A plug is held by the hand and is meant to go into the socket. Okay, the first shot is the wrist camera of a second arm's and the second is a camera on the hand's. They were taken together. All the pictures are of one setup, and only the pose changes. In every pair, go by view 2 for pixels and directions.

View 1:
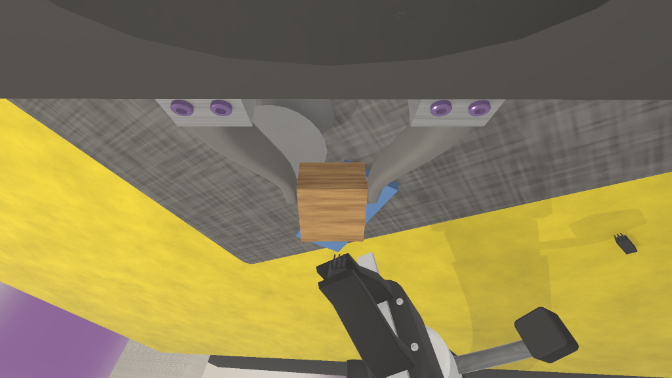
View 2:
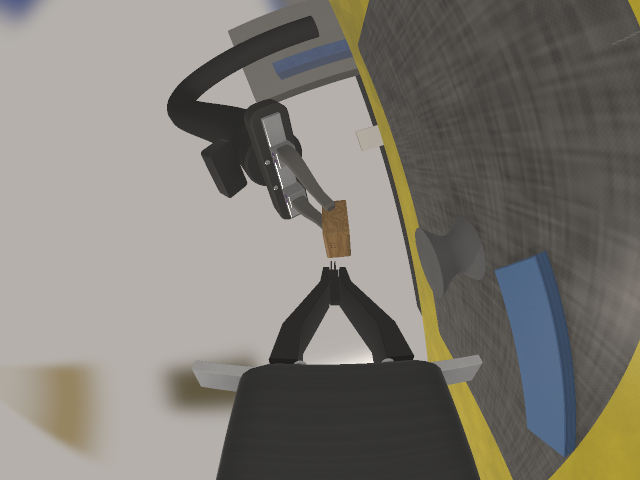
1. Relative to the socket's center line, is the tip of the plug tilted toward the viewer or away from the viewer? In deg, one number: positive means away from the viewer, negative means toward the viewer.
-6

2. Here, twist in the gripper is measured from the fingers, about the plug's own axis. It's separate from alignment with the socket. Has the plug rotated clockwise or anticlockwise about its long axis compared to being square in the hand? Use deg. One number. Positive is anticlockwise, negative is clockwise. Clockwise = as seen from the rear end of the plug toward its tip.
0

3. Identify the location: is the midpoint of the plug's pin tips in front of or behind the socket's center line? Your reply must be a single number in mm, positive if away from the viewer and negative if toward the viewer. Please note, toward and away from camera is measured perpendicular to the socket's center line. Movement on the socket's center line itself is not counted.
-1.1

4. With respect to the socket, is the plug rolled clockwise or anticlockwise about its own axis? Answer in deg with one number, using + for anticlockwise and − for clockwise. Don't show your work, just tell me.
-8

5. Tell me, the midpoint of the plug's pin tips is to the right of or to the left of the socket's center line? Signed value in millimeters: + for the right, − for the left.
-0.7

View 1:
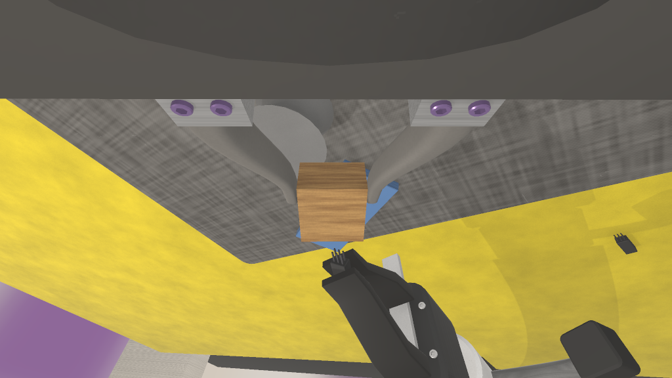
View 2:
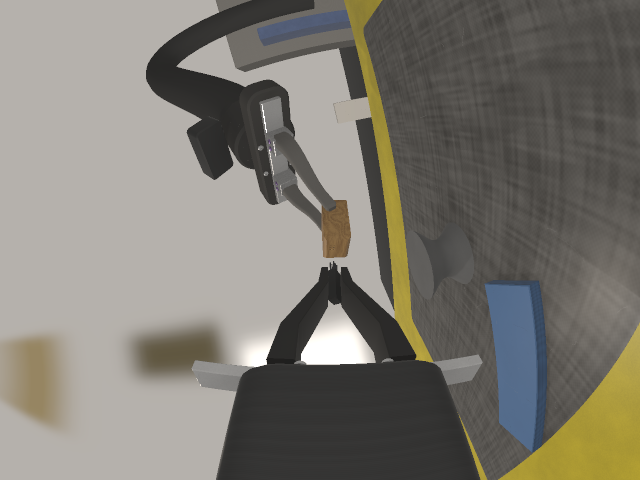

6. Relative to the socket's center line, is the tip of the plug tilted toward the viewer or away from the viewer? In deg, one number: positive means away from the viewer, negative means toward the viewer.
10

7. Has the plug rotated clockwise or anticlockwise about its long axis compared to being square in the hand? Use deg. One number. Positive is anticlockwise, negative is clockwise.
28

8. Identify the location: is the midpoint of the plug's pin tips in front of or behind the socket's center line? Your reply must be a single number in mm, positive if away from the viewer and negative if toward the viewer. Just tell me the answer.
0.1

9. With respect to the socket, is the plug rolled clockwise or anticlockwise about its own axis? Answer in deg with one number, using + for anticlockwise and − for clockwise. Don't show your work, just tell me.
28

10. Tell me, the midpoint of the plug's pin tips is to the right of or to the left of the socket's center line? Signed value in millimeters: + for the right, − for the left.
0.0
